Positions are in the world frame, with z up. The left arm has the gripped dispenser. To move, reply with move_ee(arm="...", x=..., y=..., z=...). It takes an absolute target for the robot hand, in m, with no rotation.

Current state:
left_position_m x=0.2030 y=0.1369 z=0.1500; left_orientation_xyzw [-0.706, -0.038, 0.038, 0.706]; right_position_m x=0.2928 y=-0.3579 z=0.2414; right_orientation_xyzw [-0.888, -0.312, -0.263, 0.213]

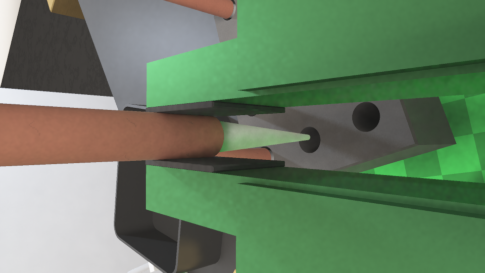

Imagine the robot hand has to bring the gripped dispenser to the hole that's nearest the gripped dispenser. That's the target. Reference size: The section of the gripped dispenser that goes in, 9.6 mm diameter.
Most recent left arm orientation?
[-0.706, -0.038, 0.038, 0.706]
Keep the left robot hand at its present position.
move_ee(arm="left", x=0.2030, y=0.1369, z=0.1500)
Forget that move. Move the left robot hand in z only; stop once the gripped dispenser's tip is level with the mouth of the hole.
move_ee(arm="left", x=0.2030, y=0.1369, z=0.1063)
